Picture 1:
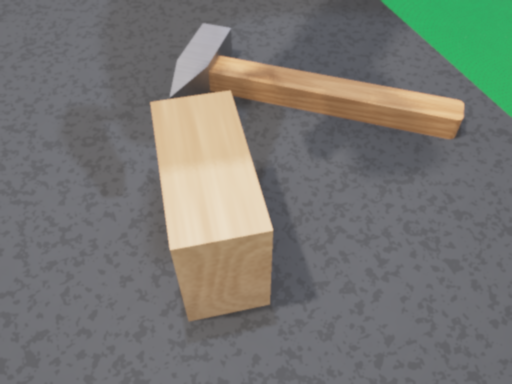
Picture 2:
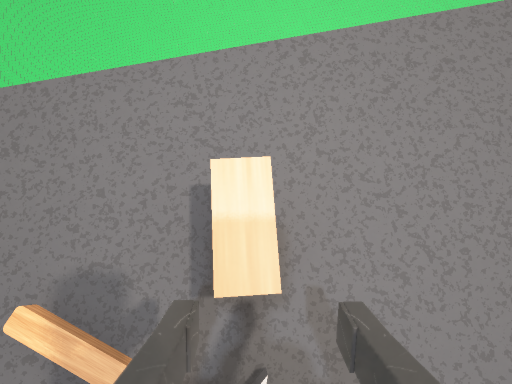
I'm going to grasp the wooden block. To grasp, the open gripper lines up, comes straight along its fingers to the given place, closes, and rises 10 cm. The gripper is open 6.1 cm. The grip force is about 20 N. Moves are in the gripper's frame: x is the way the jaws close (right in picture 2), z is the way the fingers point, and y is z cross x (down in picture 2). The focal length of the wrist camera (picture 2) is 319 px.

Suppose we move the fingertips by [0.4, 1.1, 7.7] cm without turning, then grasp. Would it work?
No
